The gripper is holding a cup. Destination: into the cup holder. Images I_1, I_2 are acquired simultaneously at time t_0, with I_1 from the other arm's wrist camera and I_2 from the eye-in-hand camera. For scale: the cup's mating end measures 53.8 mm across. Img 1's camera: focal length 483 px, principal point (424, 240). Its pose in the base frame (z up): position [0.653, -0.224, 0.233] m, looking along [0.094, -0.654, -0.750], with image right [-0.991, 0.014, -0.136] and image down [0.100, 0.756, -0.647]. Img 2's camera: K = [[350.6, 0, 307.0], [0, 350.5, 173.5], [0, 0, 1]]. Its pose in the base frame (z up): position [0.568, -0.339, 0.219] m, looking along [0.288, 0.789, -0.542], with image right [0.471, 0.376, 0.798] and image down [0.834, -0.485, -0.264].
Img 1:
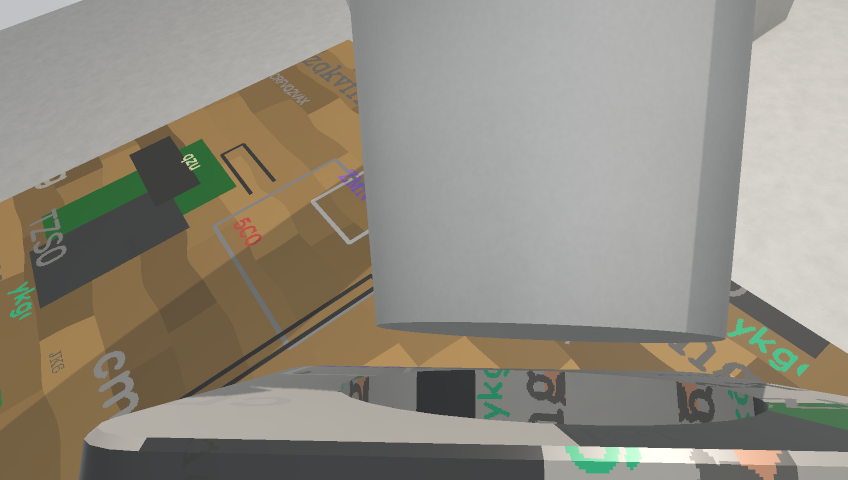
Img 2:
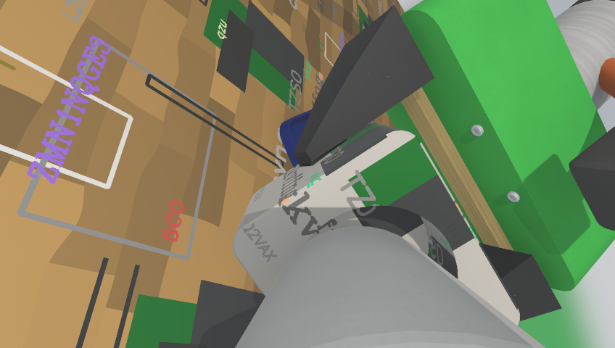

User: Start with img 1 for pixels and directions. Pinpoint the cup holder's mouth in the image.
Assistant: (534, 386)

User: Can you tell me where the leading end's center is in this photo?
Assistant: (537, 334)

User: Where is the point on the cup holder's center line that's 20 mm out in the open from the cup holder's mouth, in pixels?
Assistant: (530, 254)

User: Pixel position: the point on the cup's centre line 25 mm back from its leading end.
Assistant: (536, 192)

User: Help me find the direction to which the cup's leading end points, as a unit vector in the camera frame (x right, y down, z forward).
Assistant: [-0.05, 0.97, -0.23]

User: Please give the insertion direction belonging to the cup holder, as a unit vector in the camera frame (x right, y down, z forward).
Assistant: [-0.01, 0.98, -0.18]

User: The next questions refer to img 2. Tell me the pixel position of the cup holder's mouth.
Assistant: (375, 285)

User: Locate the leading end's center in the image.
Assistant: (356, 305)

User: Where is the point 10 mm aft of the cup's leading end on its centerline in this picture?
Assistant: (360, 324)

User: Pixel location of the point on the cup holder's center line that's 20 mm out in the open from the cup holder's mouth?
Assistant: (390, 321)

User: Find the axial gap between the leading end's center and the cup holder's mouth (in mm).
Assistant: 7.6

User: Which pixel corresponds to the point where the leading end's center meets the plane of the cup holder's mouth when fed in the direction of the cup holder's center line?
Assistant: (352, 292)

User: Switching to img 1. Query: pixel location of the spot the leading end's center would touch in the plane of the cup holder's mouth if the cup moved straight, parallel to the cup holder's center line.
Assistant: (538, 381)

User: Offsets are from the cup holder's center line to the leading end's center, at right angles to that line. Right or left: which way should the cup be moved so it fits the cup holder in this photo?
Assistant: left

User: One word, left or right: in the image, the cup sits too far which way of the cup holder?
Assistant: right

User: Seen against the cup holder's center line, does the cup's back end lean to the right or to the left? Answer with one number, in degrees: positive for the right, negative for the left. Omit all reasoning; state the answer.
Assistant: 1

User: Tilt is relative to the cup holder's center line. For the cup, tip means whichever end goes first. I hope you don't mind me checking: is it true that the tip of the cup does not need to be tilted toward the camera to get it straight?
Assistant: Yes

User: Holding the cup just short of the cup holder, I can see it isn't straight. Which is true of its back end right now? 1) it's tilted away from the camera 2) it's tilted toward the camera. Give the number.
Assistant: 1

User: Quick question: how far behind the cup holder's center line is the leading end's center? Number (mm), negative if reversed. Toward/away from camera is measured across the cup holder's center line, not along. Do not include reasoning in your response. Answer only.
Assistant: 8.0

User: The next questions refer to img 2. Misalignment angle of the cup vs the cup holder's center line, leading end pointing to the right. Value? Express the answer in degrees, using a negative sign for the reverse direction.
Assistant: 3

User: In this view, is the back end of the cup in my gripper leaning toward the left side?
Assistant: Yes
